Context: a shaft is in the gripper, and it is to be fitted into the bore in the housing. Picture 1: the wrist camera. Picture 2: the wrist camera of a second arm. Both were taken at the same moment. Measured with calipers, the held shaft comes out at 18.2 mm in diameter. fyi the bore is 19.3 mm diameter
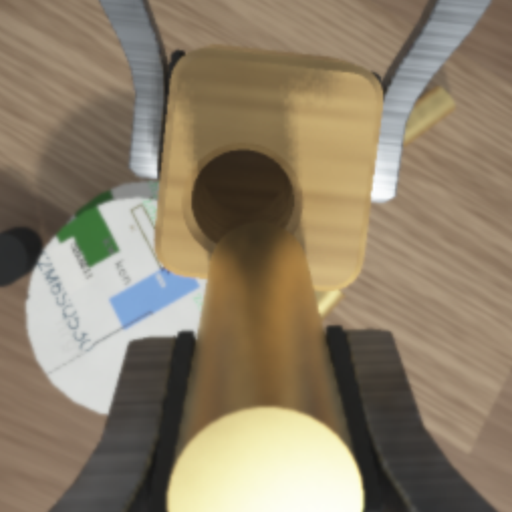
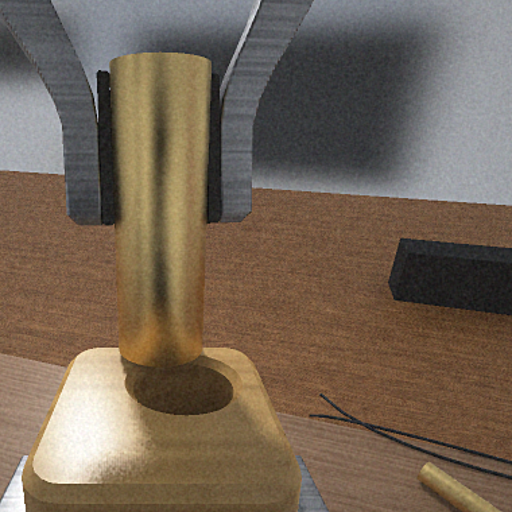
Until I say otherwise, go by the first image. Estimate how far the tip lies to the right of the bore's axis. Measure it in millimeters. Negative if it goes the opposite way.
+3.0

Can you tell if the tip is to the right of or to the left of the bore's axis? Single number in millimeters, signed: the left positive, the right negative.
-3.0

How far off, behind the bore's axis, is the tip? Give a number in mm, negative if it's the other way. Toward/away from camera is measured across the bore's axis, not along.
+12.3

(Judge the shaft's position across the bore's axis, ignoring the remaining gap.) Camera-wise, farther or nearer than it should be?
Farther

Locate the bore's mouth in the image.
[242, 202]

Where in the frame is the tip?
[258, 270]

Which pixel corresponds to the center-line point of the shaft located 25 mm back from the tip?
[260, 338]

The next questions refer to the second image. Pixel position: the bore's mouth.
[183, 380]

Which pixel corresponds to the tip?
[160, 346]

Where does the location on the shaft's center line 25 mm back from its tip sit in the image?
[160, 233]

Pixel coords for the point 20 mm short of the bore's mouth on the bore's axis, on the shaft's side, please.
[184, 280]

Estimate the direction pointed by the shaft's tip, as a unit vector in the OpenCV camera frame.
[0.00, 0.96, 0.29]

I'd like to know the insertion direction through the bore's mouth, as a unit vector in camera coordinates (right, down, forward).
[0.00, 0.96, 0.29]

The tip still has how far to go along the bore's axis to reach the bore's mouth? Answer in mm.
1.3 mm

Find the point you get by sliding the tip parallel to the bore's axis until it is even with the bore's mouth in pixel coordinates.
[160, 351]

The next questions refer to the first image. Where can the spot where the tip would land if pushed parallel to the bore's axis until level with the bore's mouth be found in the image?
[258, 267]
